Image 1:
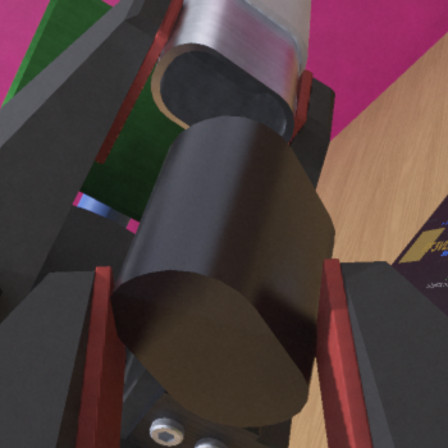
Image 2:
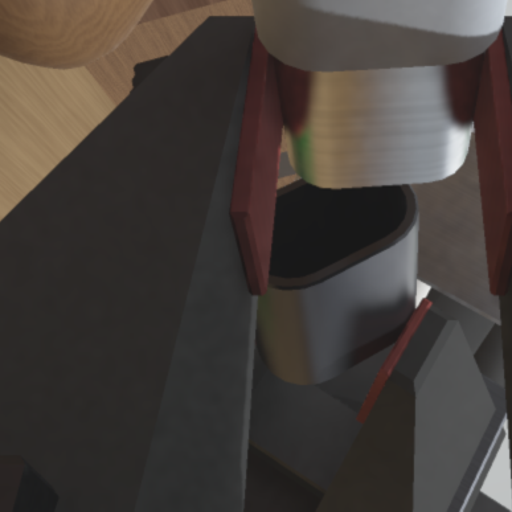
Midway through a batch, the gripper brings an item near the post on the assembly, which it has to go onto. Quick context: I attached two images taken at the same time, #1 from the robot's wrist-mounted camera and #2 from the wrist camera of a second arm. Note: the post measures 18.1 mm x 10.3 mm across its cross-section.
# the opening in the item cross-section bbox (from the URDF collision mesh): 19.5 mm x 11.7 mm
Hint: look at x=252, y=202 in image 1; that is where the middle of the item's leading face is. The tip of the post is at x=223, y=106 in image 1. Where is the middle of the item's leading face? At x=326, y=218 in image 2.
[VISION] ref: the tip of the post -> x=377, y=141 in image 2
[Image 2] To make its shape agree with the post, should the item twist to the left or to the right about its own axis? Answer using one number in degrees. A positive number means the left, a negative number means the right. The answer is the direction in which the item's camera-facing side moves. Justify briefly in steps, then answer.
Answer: Across its leading end, its midline runs from x=237, y=261 to x=407, y=179
Matched to the post, that would run from x=228, y=225 to x=422, y=211
So it's rolled about 27° to the right
Answer: 27

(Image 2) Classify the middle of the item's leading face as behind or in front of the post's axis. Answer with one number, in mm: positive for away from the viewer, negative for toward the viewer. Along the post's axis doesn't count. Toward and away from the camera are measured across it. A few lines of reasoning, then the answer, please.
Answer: Leading end at x=326, y=218, post at x=377, y=141
Gap along the axis ≈ 14.7 mm
Pushed straight on, it lands at x=319, y=147
Its miss has a component of 3.4 px toward the viewer
Scale that way ≈ 8.32 px/mm
Offset = 3.4 / 8.32 = 0.4 mm
Answer: -0.4

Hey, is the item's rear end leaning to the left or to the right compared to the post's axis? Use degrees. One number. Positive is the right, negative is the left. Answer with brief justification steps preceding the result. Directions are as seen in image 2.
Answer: Leading end at x=326, y=218
20 mm back along its center line: x=335, y=311
If it were straight, that would be at x=332, y=290
The difference has a component of 2.2 px to the right
At about 7.52 px/mm, that's 2.2 / 7.52 = 0.3 mm
Its rear end leans asin(0.3 / 20) = 1° that way, so its leading end points to the left
Answer: 1

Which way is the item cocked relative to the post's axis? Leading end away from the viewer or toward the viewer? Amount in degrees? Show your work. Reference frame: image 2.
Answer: Leading end at x=326, y=218
20 mm back along its center line: x=335, y=311
If it were straight, that would be at x=332, y=290
The difference has a component of 22.4 px toward the viewer
At about 7.05 px/mm, that's 22.4 / 7.05 = 3.2 mm
Its rear end leans asin(3.2 / 20) = 9° that way, so its leading end points away from the viewer
Answer: 9 degrees away

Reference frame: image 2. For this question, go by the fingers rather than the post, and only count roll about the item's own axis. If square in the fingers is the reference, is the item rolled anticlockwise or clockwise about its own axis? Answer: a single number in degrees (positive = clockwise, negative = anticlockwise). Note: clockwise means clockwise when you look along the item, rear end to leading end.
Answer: -29
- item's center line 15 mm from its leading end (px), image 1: x=225, y=303
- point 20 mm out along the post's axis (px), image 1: x=202, y=199
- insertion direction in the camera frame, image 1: [0.12, -0.70, 0.70]
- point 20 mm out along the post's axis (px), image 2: x=376, y=234
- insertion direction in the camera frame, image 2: [0.01, -0.57, -0.82]
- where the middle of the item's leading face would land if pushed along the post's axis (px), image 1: x=262, y=135

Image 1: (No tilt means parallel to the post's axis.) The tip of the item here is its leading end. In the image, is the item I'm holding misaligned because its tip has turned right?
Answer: Yes
